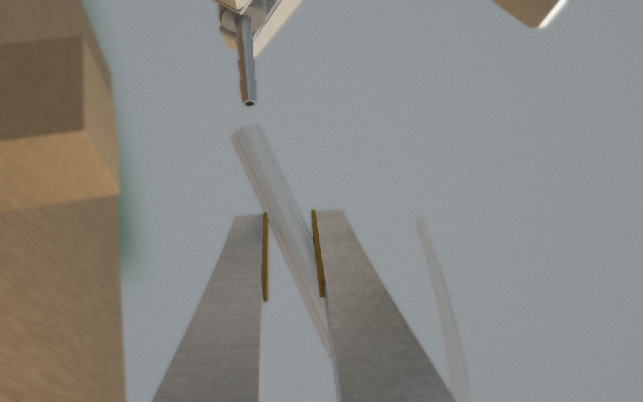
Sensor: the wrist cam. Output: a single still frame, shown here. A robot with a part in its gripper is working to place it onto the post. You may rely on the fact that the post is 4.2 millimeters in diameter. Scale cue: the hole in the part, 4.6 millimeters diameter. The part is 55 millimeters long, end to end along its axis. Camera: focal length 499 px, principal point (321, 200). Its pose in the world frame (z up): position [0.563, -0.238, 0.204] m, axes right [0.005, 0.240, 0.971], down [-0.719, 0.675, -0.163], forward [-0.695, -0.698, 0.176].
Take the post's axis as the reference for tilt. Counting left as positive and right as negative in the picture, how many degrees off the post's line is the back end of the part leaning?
-18.5°

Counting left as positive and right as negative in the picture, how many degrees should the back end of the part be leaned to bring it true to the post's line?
18.5°

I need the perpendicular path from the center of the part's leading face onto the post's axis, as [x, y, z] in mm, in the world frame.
[3.1, 1.9, 1.5]

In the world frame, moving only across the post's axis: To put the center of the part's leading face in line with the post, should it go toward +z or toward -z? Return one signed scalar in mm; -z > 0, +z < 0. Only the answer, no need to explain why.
-1.5

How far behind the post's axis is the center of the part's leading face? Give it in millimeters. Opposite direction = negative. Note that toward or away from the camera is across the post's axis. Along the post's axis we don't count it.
3.6

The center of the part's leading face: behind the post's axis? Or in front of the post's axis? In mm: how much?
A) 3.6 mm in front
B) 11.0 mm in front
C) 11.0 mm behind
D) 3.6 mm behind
D

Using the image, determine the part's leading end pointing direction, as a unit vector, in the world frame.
[0.45, -0.86, -0.23]
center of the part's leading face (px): (245, 132)
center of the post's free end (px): (249, 103)
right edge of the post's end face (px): (256, 103)
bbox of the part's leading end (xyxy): [230, 123, 260, 141]
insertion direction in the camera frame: [-0.11, -0.95, 0.30]
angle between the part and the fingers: 43.5°
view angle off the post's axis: 61.1°
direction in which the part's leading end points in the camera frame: [-0.42, -0.87, 0.25]
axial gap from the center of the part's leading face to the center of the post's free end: 5.6 mm
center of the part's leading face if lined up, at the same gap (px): (251, 125)
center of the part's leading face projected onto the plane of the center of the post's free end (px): (243, 111)
